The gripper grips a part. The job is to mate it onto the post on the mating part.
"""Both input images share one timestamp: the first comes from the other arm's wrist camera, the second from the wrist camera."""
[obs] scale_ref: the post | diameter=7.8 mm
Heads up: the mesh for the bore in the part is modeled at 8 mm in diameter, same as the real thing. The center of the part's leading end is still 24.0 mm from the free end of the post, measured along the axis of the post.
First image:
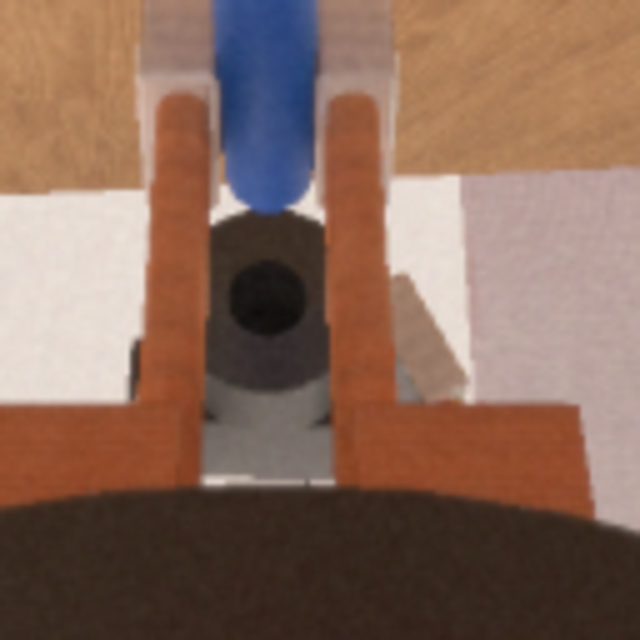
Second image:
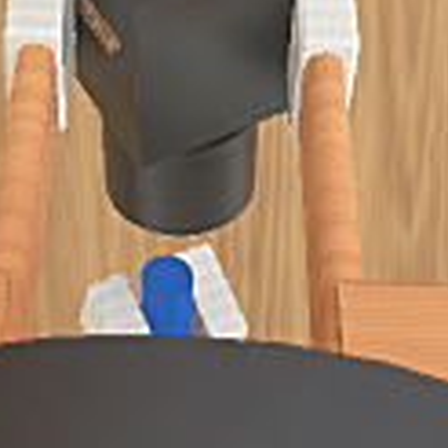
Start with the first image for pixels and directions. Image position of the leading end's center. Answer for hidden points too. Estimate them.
(267, 298)

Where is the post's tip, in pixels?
(269, 172)

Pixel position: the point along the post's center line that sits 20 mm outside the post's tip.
(271, 261)

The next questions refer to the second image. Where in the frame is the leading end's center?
(180, 178)

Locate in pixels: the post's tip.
(167, 276)

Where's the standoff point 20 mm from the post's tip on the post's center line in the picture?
(169, 187)

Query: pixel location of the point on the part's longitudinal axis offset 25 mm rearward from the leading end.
(180, 32)

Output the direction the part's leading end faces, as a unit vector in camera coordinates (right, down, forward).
[0.00, 0.73, 0.68]

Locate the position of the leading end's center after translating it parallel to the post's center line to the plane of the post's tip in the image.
(176, 288)

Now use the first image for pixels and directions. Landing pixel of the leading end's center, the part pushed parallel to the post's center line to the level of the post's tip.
(264, 196)

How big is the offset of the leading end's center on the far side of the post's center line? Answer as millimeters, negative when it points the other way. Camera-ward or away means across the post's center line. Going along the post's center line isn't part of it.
-2

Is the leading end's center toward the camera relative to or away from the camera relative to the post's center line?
toward

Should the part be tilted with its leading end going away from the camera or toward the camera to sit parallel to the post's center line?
away

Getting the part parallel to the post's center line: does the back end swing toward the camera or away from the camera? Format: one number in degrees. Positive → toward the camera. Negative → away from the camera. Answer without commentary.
3

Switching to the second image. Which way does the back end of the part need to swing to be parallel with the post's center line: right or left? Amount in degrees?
right, 1 degree
